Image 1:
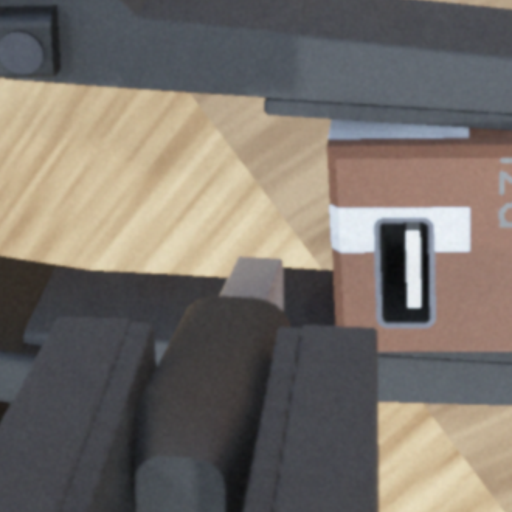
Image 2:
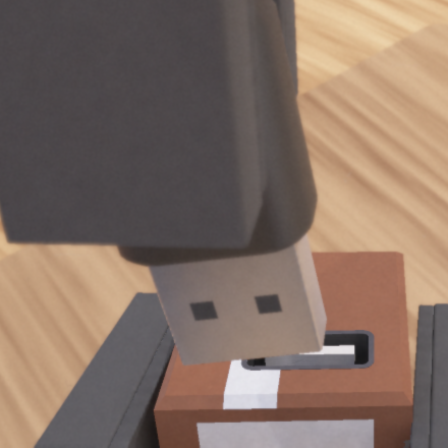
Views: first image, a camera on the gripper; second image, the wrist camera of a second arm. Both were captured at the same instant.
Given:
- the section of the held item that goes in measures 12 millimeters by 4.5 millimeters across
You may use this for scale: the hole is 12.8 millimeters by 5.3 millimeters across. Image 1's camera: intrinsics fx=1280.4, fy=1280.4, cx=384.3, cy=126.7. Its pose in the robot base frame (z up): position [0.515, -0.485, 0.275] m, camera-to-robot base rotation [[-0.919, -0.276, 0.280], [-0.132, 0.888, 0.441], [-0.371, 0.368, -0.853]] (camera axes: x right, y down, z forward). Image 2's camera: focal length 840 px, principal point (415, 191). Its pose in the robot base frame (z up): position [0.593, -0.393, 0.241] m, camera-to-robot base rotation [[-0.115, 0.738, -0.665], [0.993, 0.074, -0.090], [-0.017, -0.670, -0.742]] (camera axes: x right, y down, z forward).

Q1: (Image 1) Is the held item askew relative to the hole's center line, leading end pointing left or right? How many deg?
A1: right, 3°
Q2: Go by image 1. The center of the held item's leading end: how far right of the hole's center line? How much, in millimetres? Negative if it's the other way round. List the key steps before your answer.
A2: Leading end at (260, 312), hole at (405, 273)
Gap along the axis ≈ 11.9 mm
Pushed straight in, it lands at (274, 249)
Its miss has a component of 132.6 px left
Scale that way ≈ 9.36 px/mm
Offset = 132.6 / 9.36 = 14.2 mm
Answer: -14.2
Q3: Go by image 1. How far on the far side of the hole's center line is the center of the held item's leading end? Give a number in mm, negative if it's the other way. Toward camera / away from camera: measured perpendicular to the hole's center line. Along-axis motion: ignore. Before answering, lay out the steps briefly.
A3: Image 1: leading end at (260, 312), hole at (405, 273)
Image 2: leading end at (256, 342), hole at (309, 349)
Let g be the gap along the axis, d the offset away from image 1's camera, and s the offset to the right in image 1
s ≈ -14.2 mm
In image 1 it looks 4.4 mm out along the axis: 0.53 g + 0.84 d + 0.08 s = 4.4
In image 2 it looks 0.9 mm out along the axis: 0.78 g - 0.15 d + 0.6 s = 0.9
Solving: g = 11.9 mm, d = -0.9 mm
Answer: -0.9
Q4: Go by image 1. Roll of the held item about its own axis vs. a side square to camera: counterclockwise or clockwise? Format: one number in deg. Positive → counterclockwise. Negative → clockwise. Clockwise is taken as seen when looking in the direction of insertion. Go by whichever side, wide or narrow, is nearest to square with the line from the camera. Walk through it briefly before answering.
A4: Across its leading end, its midline runs from (238, 311) to (283, 314)
Square to the camera, that would run from (239, 304) to (282, 321)
So it's rolled about 19° counterclockwise
Answer: 19
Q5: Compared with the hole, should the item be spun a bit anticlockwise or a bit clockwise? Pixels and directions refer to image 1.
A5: anticlockwise
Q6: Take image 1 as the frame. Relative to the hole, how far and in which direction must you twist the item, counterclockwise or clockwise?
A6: Twist it 3° counterclockwise.
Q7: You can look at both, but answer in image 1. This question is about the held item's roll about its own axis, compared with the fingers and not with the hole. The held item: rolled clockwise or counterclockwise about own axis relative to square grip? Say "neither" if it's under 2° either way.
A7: neither
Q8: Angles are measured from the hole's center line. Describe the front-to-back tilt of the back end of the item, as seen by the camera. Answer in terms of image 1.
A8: Leaning toward the camera
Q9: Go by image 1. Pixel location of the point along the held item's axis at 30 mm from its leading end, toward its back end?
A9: (193, 485)
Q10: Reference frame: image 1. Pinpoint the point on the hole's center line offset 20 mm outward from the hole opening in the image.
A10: (400, 389)
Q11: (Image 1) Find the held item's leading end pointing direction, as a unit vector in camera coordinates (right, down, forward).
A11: [0.08, -0.30, 0.95]
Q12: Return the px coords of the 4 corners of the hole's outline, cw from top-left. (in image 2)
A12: (252, 335), (368, 333), (368, 364), (246, 366)
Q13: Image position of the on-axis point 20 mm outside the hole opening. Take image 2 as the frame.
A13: (300, 184)
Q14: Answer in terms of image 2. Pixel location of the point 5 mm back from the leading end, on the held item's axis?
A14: (243, 297)
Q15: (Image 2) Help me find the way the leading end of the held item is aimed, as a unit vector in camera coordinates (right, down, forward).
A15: [0.13, 0.85, 0.51]
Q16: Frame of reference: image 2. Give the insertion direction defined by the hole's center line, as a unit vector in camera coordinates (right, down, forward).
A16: [-0.02, 0.88, 0.47]
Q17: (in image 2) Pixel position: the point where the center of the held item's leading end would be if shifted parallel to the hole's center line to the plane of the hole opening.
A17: (265, 445)
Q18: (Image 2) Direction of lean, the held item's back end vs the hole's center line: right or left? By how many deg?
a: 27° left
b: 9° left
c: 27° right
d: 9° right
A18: b
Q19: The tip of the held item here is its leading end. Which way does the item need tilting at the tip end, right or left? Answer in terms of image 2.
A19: Left
